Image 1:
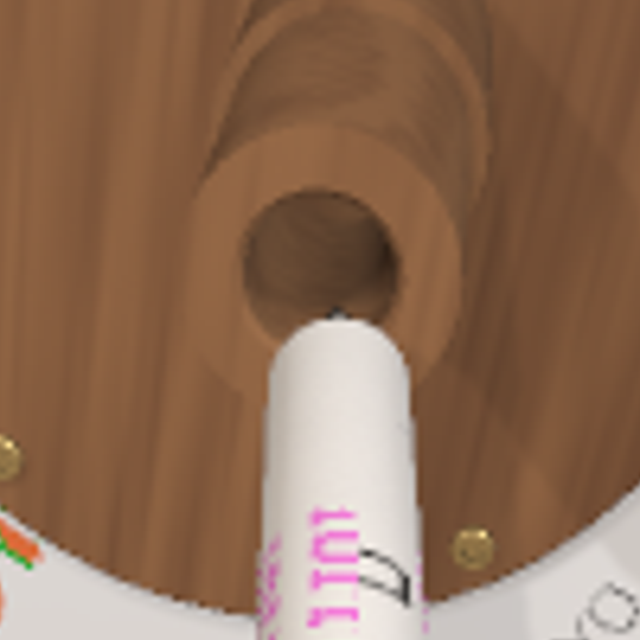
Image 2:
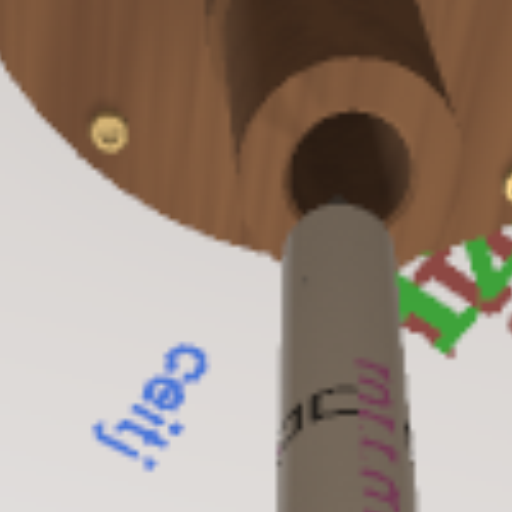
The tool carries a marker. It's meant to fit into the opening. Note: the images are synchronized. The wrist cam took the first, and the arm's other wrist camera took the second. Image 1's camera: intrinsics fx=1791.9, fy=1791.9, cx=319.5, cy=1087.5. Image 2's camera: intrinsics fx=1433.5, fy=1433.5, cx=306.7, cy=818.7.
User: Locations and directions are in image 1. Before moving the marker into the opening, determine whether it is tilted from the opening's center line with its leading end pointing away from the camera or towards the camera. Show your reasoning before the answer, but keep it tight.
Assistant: Leading end at [337, 314]
50 mm back along its center line: [341, 589]
If it were straight, that would be at [290, 560]
The difference has a component of 17.4 px away from the camera
At about 11.51 px/mm, that's 17.4 / 11.51 = 1.5 mm
Its back end leans asin(1.5 / 50) = 2° that way, so its leading end points towards the camera
Final answer: Towards
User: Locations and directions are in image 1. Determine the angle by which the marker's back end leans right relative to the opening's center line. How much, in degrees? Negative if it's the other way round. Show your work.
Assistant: Leading end at [337, 314]
50 mm back along its center line: [341, 589]
If it were straight, that would be at [290, 560]
The difference has a component of 55.9 px right
At about 12.66 px/mm, that's 55.9 / 12.66 = 4.4 mm
Its back end leans asin(4.4 / 50) = 5° that way, so its leading end points left
Final answer: 5
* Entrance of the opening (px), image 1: [319, 281]
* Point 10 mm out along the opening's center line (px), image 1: [310, 319]
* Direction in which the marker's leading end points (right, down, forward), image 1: [0.00, -0.73, 0.68]
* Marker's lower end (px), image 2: [337, 201]
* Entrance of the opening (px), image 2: [350, 177]
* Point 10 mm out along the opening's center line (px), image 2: [358, 216]
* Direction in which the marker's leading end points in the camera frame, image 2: [0.00, -0.73, 0.68]
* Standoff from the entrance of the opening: 7.1 mm
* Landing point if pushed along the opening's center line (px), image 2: [331, 174]
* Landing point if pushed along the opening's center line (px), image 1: [342, 287]
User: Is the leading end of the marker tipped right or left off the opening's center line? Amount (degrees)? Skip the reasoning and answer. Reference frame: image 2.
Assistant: Right, 4 degrees
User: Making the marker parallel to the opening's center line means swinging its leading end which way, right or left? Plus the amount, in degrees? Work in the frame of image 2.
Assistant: Left, 4 degrees
